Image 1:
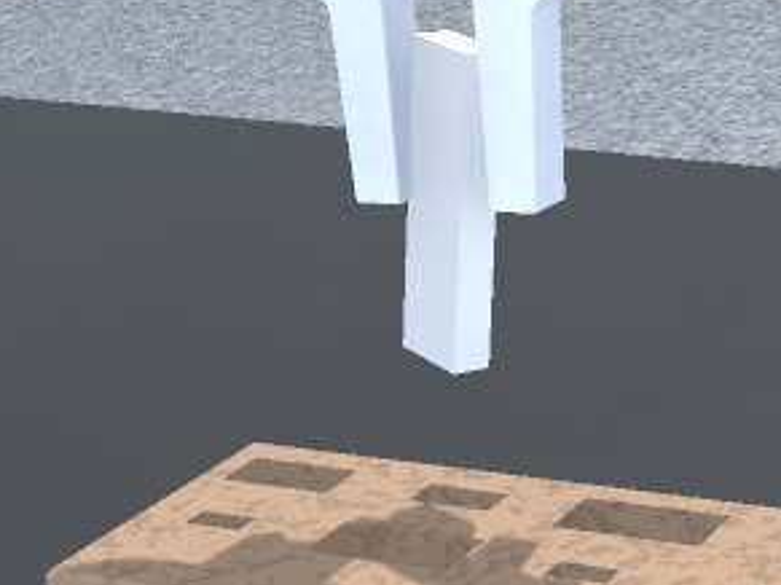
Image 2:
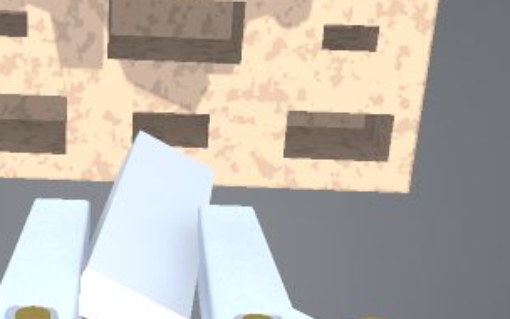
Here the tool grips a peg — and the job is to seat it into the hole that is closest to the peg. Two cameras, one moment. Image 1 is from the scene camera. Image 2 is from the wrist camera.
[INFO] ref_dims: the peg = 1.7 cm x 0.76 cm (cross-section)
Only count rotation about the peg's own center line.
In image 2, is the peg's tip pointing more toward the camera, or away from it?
away
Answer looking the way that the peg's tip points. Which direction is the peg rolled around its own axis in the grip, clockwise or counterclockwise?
clockwise
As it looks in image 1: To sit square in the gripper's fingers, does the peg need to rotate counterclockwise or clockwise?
counterclockwise
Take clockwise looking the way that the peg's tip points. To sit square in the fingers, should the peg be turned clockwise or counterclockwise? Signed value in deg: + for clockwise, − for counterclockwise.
-25.0
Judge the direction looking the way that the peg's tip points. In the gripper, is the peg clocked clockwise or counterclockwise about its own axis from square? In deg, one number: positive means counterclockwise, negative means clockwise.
-25.0
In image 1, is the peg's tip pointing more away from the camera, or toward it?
away
